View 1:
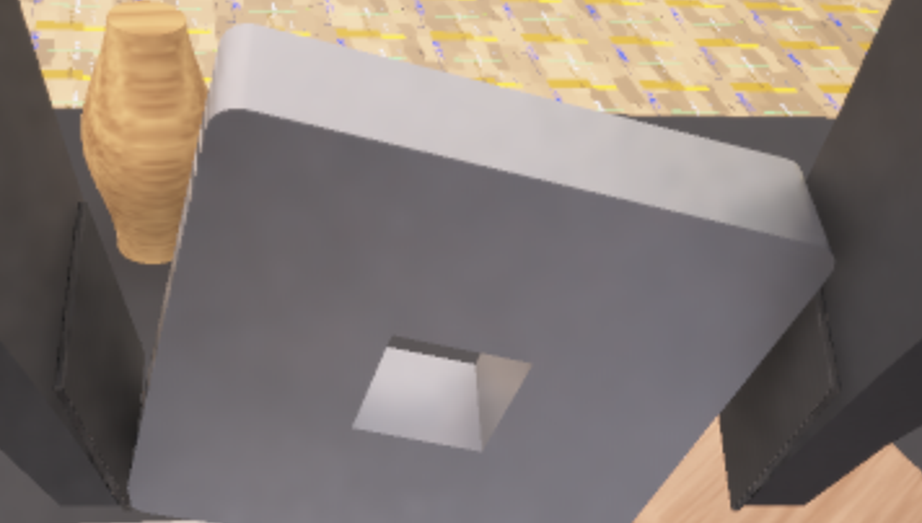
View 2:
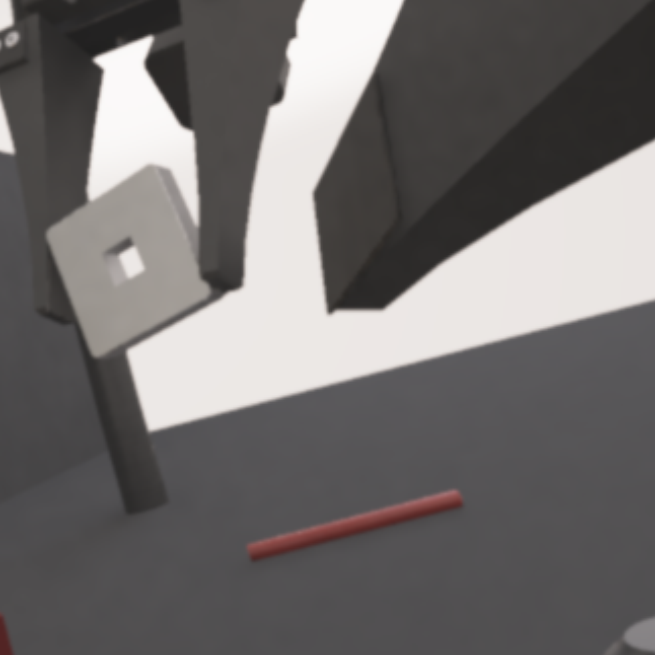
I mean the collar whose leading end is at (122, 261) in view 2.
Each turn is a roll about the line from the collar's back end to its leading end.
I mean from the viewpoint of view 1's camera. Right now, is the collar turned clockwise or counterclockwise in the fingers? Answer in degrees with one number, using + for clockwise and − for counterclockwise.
16
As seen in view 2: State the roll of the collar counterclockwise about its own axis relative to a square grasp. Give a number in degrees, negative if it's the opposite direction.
16
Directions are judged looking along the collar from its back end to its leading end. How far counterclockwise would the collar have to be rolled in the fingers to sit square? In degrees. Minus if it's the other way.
16
